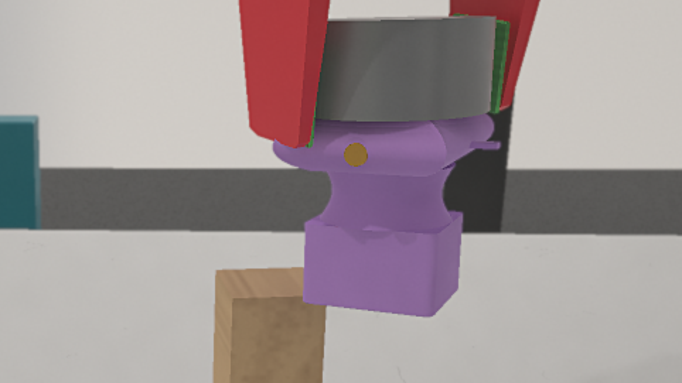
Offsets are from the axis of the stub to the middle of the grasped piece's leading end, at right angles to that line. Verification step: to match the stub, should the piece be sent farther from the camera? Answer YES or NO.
YES
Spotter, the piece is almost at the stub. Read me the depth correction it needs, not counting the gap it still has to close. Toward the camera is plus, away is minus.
-17 mm
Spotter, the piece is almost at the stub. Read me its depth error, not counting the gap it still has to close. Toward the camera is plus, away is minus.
+17 mm
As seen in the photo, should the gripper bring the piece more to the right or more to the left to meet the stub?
It should bring it more to the left.
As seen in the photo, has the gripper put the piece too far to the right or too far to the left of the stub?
It has put it too far to the right.
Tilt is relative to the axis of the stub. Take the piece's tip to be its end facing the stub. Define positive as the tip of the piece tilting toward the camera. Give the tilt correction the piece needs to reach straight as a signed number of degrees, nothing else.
-4
